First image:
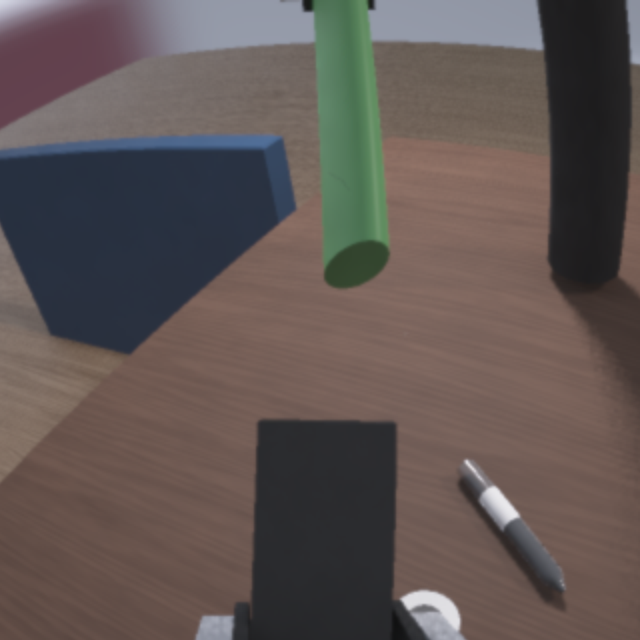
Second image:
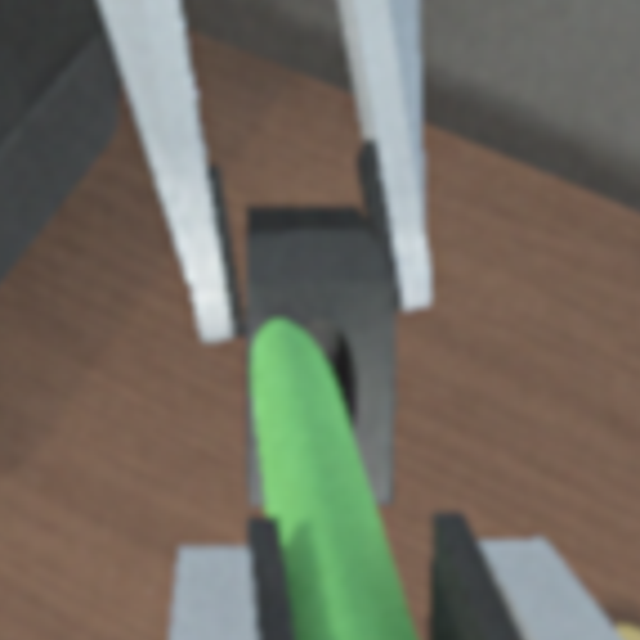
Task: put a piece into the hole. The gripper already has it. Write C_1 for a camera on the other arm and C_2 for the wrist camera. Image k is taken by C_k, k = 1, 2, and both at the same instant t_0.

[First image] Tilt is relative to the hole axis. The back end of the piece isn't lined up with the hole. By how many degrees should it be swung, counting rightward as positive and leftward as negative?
+2°
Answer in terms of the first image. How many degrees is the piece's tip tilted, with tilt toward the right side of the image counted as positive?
2°
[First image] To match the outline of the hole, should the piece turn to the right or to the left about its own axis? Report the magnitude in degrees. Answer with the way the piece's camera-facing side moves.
left, 17 degrees
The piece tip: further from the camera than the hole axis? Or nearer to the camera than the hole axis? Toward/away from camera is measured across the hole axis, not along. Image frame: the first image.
nearer
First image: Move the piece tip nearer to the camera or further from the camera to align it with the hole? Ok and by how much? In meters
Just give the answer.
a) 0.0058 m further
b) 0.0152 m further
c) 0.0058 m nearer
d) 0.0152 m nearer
a
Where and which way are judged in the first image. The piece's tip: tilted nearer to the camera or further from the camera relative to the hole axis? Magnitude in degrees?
0 degrees
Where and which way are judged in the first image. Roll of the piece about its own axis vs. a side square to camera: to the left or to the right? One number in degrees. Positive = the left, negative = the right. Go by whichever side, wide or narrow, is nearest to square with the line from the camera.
-17
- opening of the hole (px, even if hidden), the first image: [331, 436]
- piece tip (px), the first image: [355, 266]
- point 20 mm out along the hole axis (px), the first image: [332, 303]
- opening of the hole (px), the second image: [321, 397]
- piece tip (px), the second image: [298, 404]
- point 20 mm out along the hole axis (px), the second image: [330, 449]
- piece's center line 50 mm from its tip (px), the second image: [344, 611]
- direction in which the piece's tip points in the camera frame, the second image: [-0.01, -0.20, 0.98]
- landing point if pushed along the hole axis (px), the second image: [291, 348]
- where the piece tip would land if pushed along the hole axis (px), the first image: [355, 430]
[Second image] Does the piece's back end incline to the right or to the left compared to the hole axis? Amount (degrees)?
right, 2 degrees
